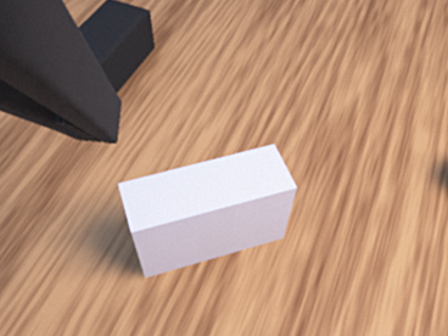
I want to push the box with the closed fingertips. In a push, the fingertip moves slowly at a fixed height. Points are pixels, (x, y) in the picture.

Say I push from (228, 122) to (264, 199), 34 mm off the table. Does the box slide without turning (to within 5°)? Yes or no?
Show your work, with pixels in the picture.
In the picture, it goes mostly down.
The center of mass is at (207, 213).
The push's line passes right of the center of mass.
Pushing down, right of the center of mass, turns it clockwise.
Answer: No
